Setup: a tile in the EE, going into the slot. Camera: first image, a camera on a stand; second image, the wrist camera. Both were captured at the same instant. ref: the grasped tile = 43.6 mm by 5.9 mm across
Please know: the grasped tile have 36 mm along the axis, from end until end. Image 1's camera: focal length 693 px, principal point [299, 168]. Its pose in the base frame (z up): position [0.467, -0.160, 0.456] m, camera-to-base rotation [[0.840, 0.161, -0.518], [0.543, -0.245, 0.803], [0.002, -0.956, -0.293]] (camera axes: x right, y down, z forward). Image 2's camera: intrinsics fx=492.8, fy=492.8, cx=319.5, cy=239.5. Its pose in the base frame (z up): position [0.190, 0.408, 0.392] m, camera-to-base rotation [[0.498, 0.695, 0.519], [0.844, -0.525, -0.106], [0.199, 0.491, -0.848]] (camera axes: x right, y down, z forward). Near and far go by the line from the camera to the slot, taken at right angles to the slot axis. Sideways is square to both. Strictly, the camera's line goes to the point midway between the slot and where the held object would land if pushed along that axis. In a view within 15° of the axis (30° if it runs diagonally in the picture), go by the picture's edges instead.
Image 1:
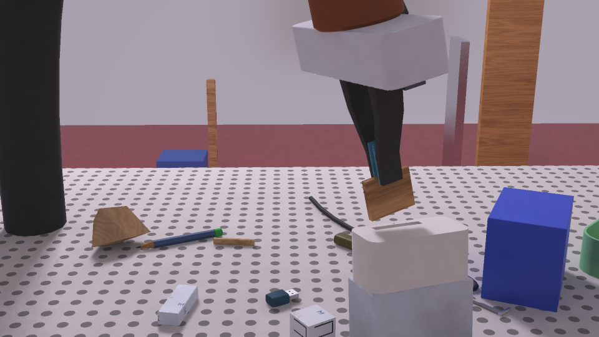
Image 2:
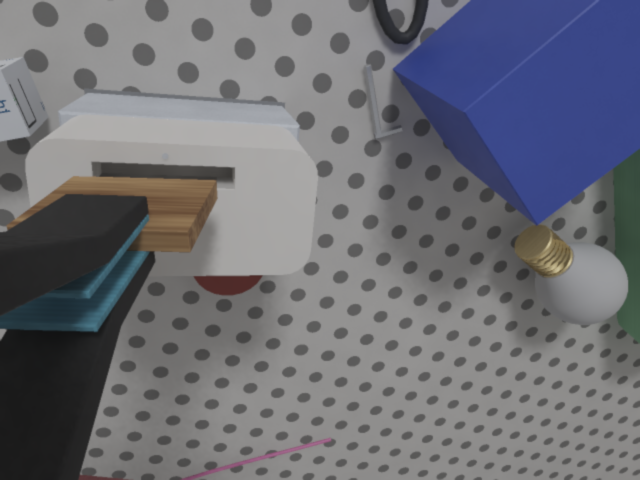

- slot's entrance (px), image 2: [165, 176]
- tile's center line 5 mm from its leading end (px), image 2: [141, 193]
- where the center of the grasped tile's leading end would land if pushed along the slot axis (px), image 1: [392, 226]
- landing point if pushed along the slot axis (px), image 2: [150, 175]
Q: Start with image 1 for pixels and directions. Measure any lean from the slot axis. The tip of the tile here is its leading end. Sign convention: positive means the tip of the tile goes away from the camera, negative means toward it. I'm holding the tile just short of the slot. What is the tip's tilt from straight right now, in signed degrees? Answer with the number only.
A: 9.3
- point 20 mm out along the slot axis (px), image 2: [161, 195]
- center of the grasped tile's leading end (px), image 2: [146, 187]
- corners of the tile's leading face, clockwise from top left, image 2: [73, 175], [216, 180], [217, 198], [77, 193]
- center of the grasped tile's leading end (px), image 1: [392, 212]
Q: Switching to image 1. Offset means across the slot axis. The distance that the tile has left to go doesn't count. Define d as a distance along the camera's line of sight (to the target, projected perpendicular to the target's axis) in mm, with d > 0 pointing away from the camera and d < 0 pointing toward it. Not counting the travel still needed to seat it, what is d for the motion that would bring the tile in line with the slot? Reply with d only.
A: 2.2
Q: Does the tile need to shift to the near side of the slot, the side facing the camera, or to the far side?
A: far
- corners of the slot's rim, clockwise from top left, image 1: [371, 227], [418, 221], [422, 223], [375, 229]
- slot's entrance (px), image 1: [397, 225]
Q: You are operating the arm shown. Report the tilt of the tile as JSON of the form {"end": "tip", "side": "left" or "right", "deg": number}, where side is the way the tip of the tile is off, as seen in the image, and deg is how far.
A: {"end": "tip", "side": "right", "deg": 8.8}
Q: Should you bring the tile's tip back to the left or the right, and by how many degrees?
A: The left, 8.8°
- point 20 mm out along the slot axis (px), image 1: [397, 203]
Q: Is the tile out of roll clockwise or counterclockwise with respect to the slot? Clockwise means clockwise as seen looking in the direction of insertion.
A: counterclockwise
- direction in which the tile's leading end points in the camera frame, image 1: [0.20, 0.92, 0.33]
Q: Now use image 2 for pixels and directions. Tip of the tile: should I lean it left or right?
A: Left.
